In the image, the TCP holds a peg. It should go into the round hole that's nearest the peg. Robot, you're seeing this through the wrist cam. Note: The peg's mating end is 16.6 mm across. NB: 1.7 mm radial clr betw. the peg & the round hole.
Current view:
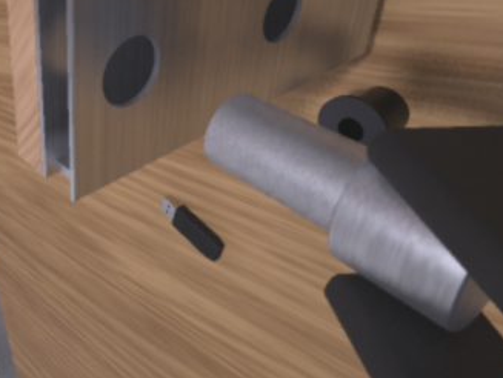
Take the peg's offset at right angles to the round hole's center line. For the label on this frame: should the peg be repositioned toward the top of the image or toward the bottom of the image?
Top

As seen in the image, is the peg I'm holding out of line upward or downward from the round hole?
downward

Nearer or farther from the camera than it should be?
nearer

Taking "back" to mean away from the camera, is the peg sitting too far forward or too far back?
too far forward

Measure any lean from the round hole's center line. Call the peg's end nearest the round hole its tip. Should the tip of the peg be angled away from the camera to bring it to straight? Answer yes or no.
no

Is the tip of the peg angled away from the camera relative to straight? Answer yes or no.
yes

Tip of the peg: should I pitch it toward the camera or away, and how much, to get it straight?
Toward, 3°
